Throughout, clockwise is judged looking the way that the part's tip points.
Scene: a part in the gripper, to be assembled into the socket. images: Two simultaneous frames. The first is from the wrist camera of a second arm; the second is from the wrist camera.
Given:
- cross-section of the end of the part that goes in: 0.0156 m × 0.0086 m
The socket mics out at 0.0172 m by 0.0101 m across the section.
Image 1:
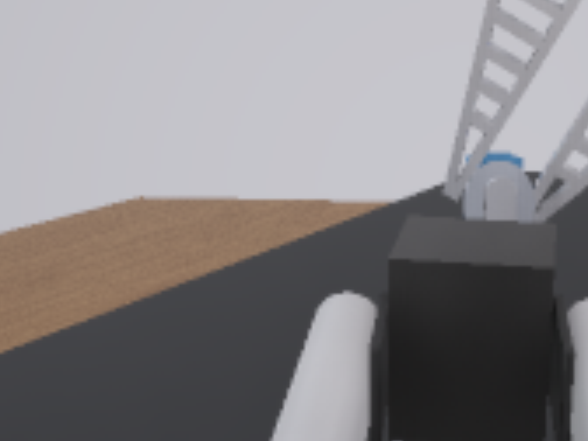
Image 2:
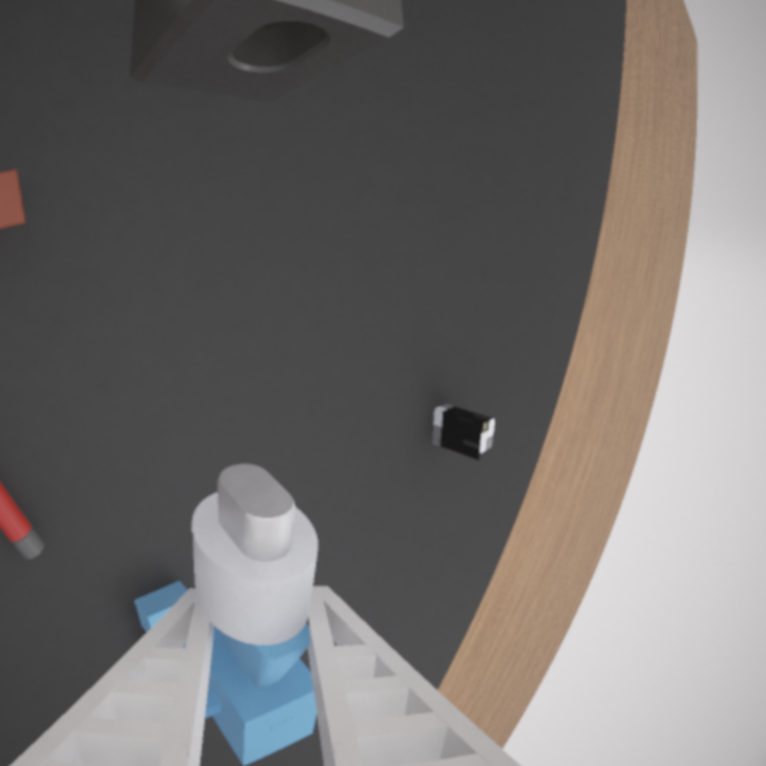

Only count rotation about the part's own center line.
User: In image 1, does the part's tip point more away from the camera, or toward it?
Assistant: toward
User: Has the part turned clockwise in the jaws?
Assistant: yes
